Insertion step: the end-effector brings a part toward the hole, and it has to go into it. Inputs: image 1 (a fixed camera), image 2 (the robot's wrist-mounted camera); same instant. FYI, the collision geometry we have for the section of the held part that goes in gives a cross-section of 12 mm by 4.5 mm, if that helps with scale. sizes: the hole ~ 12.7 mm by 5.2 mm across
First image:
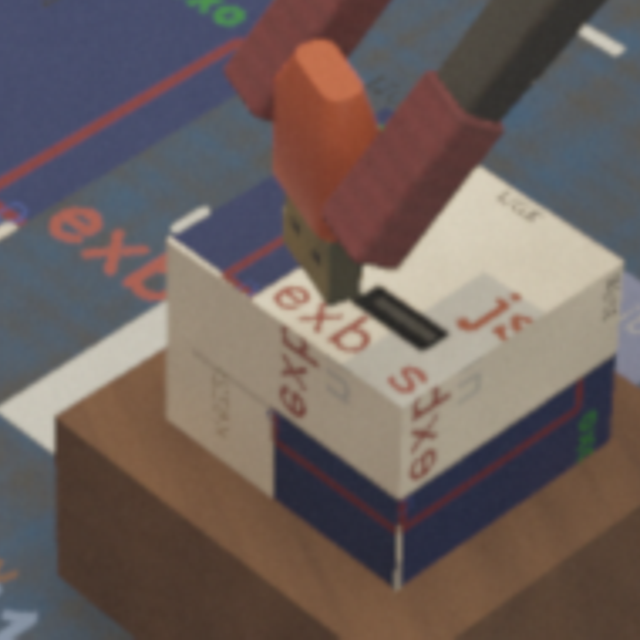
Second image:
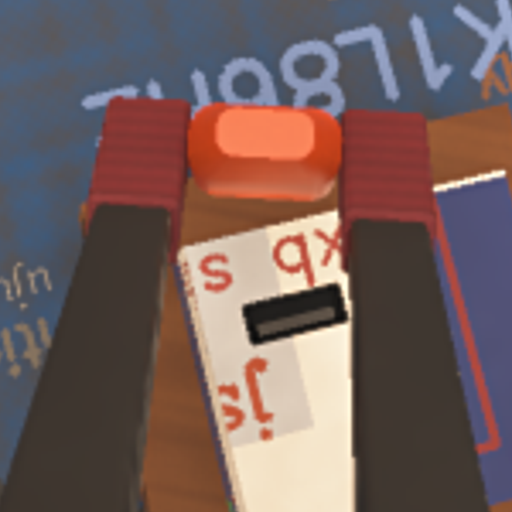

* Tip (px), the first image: (322, 269)
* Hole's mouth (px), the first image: (400, 318)
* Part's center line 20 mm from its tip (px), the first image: (326, 147)
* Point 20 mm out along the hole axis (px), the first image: (405, 190)
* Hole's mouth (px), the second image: (295, 313)
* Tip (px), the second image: (262, 179)
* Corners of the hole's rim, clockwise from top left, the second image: (240, 305), (339, 280), (350, 322), (250, 347)
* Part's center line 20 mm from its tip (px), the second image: (264, 152)
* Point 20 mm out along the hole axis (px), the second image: (316, 309)
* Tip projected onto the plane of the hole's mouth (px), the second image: (247, 192)
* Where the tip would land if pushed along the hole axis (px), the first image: (319, 387)
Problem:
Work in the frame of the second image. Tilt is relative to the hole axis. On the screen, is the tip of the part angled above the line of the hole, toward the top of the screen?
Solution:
No
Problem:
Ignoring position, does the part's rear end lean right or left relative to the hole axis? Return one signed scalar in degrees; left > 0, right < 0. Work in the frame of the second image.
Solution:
5
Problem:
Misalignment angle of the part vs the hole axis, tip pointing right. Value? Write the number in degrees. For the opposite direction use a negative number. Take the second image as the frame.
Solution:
5
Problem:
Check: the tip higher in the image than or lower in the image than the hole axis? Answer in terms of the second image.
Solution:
Higher
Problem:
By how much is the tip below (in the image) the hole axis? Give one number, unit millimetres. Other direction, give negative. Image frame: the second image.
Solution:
-15
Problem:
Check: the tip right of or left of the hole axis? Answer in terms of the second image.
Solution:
Left
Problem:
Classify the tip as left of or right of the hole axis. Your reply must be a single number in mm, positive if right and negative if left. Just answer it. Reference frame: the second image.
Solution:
-6
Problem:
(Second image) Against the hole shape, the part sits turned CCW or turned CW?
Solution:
CW
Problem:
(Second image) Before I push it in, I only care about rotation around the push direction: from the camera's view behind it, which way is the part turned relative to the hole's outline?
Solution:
Clockwise
